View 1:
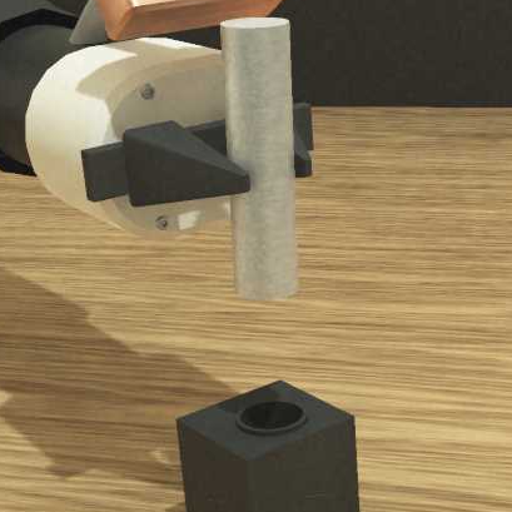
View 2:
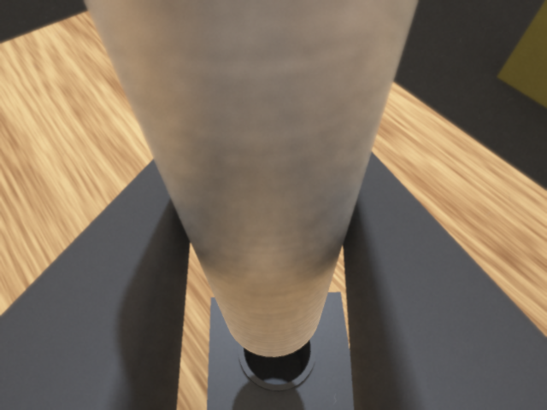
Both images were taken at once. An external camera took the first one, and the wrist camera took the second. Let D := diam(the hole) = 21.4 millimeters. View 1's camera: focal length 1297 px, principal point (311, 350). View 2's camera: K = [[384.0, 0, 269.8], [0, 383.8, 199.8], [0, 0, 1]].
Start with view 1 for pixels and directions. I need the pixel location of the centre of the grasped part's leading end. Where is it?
(266, 288)

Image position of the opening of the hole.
(271, 414)

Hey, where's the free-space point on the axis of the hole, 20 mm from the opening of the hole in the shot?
(267, 361)

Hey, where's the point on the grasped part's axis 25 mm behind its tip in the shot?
(263, 215)

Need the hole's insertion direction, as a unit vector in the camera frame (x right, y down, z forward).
[0.06, 0.92, 0.40]

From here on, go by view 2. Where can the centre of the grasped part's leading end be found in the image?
(272, 305)

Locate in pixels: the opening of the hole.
(277, 347)

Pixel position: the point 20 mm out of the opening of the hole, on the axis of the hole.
(279, 332)

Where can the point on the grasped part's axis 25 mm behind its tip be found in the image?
(269, 258)

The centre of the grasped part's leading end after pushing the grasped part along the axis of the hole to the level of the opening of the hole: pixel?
(270, 348)

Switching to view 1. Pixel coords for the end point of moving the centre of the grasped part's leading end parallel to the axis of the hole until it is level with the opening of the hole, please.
(276, 412)

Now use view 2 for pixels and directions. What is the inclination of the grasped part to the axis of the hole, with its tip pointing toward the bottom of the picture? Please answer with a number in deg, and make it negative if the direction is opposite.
+1

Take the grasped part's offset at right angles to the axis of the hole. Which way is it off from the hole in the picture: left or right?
Left

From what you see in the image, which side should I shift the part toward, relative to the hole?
The right

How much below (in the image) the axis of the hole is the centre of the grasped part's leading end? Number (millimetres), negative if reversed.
+0.4

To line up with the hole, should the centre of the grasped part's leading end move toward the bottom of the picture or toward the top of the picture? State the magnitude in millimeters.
0.4 mm up

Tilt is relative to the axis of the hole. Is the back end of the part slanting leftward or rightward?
It slants leftward.
